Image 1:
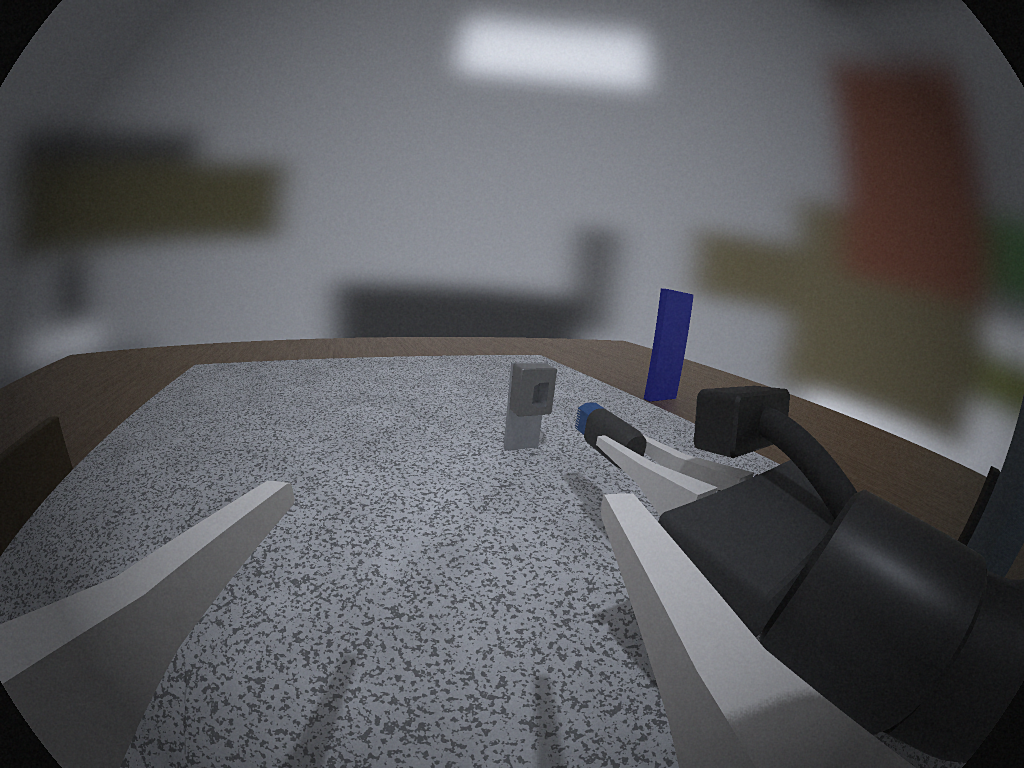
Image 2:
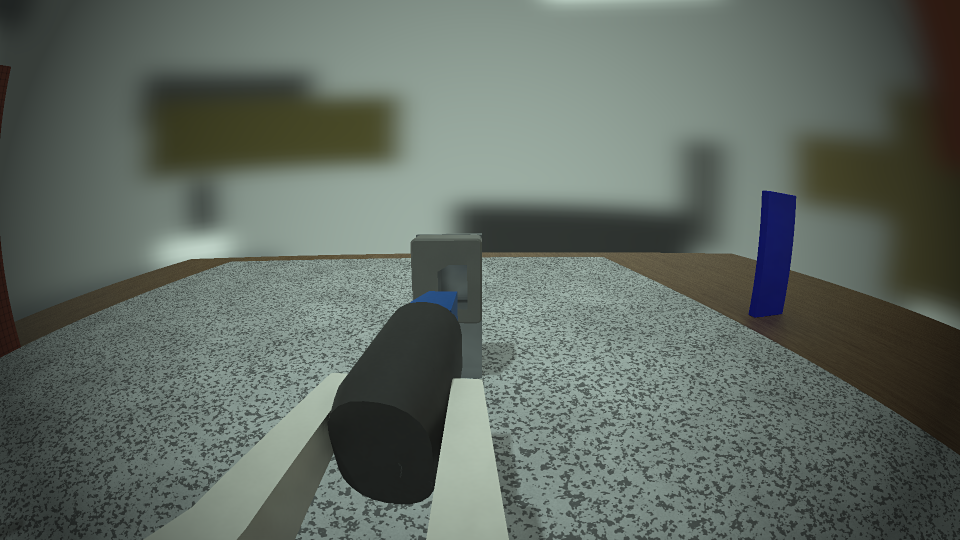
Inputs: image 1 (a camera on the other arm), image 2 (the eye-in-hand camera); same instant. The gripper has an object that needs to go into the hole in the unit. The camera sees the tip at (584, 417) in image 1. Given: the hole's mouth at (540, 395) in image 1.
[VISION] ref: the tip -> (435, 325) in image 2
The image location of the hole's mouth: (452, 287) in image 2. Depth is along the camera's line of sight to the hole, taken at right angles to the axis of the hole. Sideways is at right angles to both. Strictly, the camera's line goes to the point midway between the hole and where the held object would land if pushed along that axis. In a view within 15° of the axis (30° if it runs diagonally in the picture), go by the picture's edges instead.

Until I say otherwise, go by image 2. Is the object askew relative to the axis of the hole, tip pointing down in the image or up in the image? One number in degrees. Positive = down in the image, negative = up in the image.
-1

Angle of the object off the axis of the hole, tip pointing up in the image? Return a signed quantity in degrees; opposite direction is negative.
1

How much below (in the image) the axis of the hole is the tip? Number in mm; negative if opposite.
-5.6

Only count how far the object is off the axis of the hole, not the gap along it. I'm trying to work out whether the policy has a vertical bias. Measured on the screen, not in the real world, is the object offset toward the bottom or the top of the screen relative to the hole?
Top
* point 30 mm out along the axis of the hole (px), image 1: (557, 406)
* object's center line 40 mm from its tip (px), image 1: (617, 441)
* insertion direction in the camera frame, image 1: [-0.39, -0.28, 0.88]
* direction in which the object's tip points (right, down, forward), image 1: [-0.36, -0.31, 0.88]
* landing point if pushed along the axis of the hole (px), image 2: (452, 276)
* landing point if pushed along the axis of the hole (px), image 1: (540, 389)
